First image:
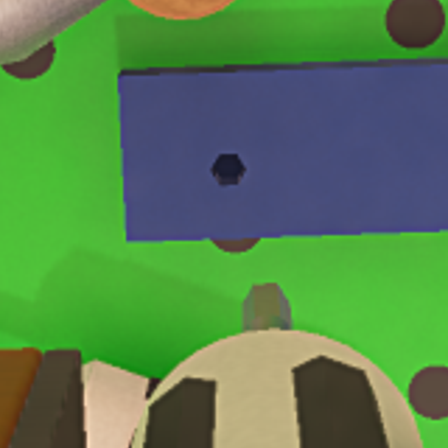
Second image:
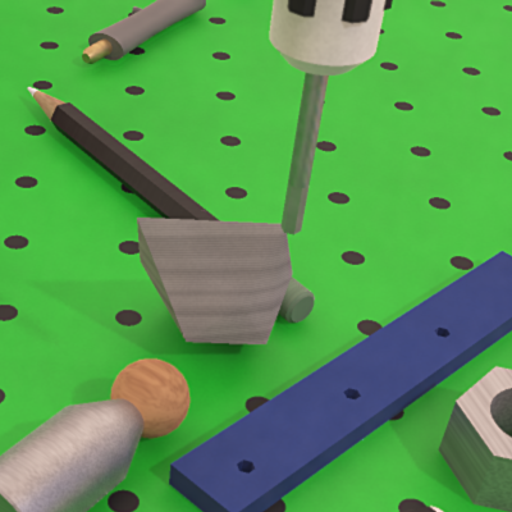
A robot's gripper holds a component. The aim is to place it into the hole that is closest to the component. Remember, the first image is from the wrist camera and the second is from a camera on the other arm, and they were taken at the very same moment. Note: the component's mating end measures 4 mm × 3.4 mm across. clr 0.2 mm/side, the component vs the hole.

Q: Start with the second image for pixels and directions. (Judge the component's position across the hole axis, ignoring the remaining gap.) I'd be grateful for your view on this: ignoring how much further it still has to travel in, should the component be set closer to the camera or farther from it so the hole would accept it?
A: closer
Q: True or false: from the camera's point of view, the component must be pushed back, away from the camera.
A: False
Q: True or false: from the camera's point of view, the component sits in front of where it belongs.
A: False
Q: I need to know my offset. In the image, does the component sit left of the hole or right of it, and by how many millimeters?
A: Right of it, 1 mm
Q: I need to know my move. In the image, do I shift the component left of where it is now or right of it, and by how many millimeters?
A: Left of it, 1 mm
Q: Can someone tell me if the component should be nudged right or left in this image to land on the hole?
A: It should be nudged left.
